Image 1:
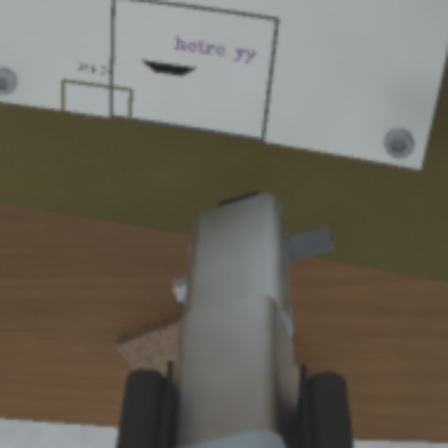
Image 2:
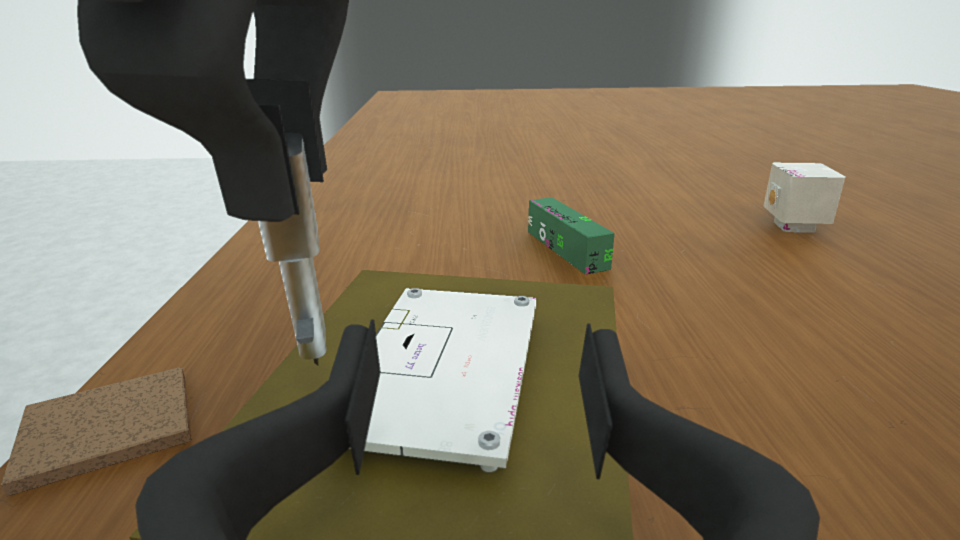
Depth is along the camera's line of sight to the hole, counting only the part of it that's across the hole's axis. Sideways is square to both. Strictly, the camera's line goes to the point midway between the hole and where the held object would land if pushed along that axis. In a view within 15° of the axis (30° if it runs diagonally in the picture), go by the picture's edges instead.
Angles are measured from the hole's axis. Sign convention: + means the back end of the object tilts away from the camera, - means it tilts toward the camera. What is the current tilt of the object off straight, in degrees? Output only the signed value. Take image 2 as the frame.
-9.7
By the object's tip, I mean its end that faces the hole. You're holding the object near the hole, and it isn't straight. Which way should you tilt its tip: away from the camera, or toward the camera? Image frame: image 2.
toward
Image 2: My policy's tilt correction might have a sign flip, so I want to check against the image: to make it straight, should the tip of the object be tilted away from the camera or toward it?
The tip should be tilted toward the camera.
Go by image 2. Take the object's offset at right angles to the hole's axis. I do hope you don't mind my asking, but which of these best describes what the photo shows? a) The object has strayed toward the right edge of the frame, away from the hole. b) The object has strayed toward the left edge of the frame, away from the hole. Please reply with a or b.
b
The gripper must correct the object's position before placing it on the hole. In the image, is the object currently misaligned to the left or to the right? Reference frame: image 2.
To the left
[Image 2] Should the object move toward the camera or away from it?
away
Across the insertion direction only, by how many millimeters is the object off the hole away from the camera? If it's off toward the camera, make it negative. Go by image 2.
-4.5 mm
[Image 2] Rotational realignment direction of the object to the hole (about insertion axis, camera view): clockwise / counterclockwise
clockwise
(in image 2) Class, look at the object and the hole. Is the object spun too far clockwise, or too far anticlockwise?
anticlockwise
